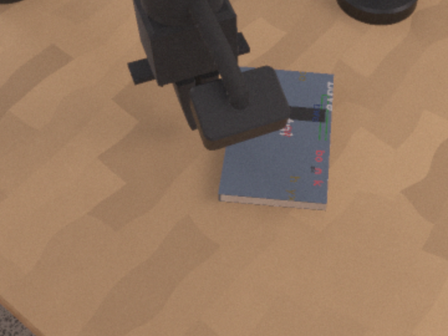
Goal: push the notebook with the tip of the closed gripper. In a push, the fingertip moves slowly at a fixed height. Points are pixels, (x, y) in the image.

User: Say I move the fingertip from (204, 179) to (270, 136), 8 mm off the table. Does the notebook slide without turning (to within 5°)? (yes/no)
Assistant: no
